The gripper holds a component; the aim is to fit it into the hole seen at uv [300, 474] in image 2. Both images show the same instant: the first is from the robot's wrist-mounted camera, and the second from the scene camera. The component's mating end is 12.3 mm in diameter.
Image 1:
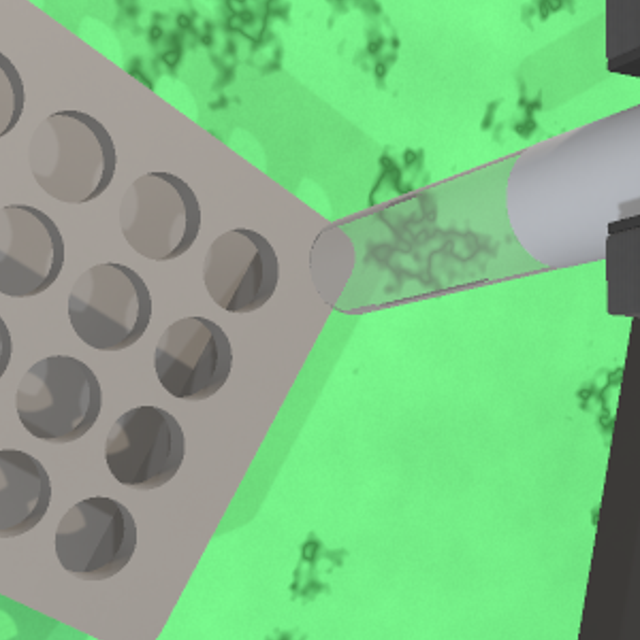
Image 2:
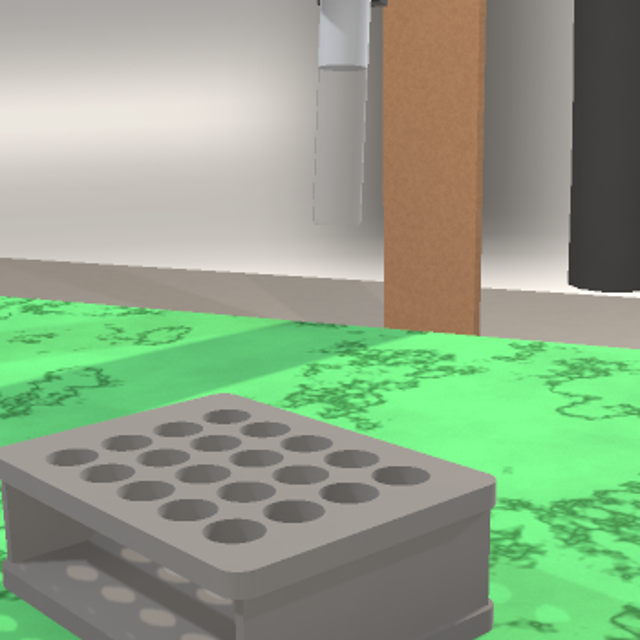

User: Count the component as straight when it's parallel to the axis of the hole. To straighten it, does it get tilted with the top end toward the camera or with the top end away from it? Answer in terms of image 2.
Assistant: Top toward

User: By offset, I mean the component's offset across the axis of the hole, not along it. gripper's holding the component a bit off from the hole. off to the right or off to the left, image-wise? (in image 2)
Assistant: to the right

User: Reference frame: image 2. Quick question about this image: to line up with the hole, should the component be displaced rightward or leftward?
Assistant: It should be displaced leftward.

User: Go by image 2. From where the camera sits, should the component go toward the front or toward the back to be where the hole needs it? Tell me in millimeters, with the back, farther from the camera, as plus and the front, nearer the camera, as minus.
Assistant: -4 mm

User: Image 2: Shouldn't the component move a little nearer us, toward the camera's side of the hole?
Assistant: Yes

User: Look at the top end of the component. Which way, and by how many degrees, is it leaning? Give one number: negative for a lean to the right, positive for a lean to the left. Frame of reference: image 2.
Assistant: -3°

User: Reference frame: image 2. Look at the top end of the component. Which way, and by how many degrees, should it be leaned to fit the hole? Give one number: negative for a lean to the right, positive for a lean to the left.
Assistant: +3°
